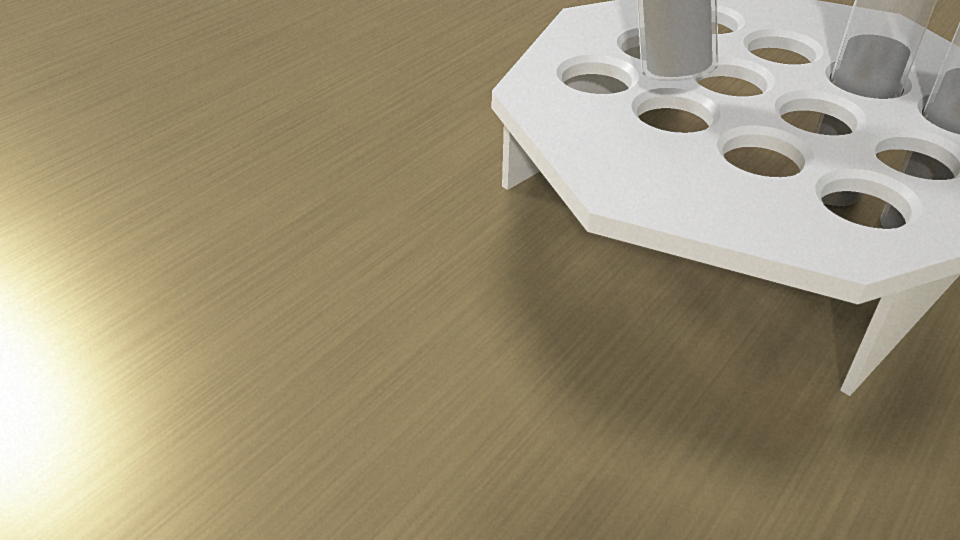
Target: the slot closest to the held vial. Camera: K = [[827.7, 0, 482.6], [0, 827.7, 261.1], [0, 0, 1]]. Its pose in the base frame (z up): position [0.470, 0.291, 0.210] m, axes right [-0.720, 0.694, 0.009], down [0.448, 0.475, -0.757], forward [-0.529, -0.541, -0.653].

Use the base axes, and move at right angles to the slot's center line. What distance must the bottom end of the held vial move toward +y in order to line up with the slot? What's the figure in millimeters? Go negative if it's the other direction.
1
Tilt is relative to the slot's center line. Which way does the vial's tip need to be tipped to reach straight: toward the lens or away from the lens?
Away from the lens, by 10.0°.
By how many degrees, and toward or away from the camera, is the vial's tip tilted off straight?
10.0 degrees, toward the camera.
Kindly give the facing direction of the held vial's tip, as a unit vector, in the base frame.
[0.04, 0.27, -0.96]
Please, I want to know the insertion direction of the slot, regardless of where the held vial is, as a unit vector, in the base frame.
[0.00, 0.00, -1.00]
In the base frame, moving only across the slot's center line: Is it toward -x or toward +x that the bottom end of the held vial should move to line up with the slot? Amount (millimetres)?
0 mm
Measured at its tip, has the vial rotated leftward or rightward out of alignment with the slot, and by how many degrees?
Rightward, 12.1°
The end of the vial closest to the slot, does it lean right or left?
It leans right.
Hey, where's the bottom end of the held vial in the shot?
(679,70)
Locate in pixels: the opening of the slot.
(675,109)
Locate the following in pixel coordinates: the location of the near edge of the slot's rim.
(672,128)
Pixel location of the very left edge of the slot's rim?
(638,104)
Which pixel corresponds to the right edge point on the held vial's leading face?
(714,68)
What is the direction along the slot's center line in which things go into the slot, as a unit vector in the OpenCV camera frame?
[-0.01, 0.76, 0.65]
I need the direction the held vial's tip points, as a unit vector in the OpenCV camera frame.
[0.15, 0.87, 0.46]
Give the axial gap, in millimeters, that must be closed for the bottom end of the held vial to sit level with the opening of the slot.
14 mm
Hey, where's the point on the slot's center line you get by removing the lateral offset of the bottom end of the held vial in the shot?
(682,71)
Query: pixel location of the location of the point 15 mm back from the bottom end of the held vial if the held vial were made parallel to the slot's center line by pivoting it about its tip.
(687,25)
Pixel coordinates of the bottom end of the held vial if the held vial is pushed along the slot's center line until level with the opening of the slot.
(672,108)
